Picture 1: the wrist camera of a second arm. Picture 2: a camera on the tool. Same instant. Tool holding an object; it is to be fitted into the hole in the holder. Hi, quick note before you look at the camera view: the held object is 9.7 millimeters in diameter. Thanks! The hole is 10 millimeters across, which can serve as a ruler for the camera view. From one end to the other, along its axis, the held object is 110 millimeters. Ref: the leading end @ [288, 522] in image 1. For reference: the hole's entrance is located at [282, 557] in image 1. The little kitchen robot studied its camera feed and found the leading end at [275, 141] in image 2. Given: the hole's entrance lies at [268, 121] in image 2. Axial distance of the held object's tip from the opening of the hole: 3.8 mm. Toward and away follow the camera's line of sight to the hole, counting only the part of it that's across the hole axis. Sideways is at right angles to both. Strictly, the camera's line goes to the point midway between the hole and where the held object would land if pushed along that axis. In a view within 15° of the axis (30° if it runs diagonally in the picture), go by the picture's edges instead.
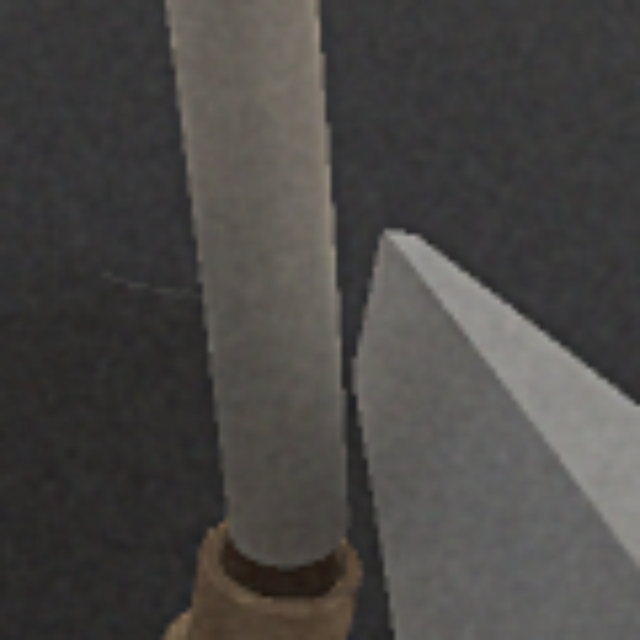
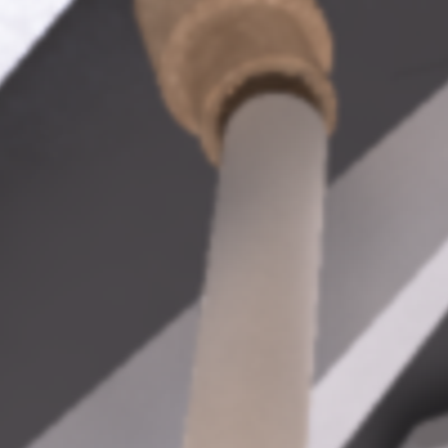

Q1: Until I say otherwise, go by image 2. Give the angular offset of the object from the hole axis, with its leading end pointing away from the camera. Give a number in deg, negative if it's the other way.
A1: 9

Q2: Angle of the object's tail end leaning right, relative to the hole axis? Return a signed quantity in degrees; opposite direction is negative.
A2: -12

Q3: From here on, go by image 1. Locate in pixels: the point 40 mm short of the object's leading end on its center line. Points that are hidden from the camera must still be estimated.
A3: [252, 107]

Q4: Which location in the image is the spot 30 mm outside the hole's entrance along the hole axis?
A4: [340, 238]

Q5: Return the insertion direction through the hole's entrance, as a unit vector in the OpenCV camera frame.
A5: [-0.04, 0.84, 0.54]

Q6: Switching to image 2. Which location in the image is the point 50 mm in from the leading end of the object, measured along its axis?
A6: [248, 420]

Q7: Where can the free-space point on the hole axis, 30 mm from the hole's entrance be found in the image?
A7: [336, 290]

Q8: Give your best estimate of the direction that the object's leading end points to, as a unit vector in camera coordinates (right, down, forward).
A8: [0.14, -0.64, 0.75]

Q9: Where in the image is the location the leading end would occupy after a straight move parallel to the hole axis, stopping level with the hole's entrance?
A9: [267, 122]

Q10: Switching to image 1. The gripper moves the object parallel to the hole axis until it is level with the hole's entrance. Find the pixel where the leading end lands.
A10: [281, 558]
